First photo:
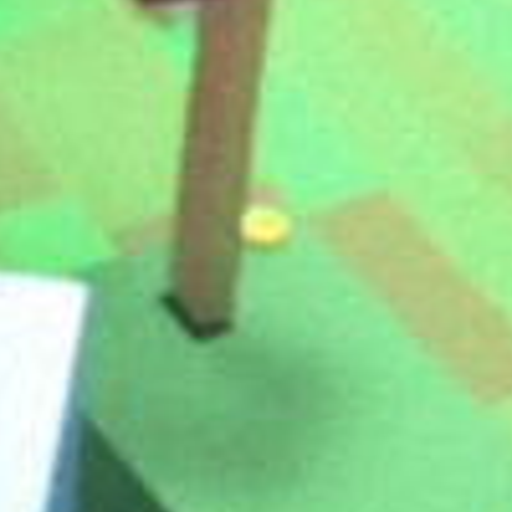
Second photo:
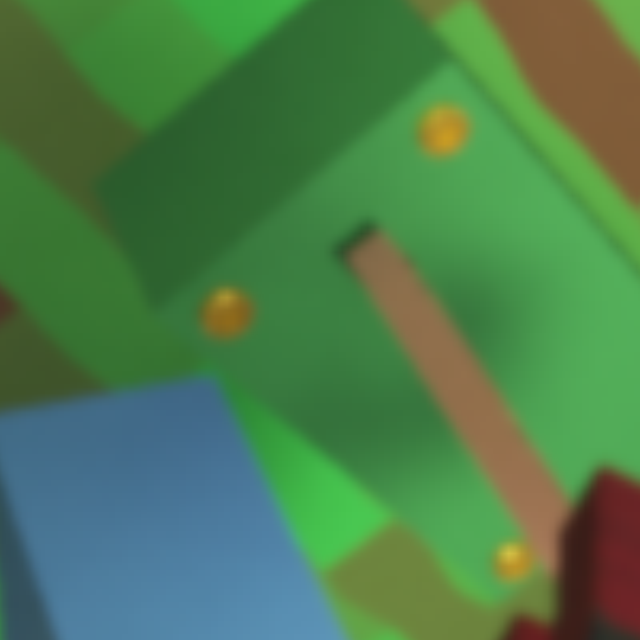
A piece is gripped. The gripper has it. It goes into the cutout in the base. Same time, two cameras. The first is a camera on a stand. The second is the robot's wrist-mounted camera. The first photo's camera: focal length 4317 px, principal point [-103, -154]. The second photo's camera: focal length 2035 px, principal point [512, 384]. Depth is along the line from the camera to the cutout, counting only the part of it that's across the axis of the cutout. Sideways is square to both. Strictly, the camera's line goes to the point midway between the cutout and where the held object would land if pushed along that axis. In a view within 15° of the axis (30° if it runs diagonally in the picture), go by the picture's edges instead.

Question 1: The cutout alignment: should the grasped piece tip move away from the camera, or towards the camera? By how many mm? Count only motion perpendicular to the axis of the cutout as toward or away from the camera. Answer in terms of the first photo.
Towards, 0.3 mm
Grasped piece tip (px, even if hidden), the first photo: [199, 302]
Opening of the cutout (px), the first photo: [195, 312]
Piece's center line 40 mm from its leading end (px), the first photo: [229, 47]
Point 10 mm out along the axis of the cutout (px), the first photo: [200, 249]
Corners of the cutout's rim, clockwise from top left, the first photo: [153, 296], [193, 281], [237, 328], [196, 344]
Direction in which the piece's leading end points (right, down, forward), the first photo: [-0.04, 0.79, 0.62]
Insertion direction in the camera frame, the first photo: [-0.02, 0.81, 0.59]
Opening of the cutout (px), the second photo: [373, 258]
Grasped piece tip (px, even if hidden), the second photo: [381, 262]
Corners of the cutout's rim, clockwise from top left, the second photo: [328, 251], [369, 217], [417, 265], [377, 298]
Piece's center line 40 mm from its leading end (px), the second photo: [539, 504]
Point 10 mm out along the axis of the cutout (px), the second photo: [406, 310]
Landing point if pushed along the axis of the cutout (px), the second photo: [377, 255]
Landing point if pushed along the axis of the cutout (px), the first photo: [198, 311]
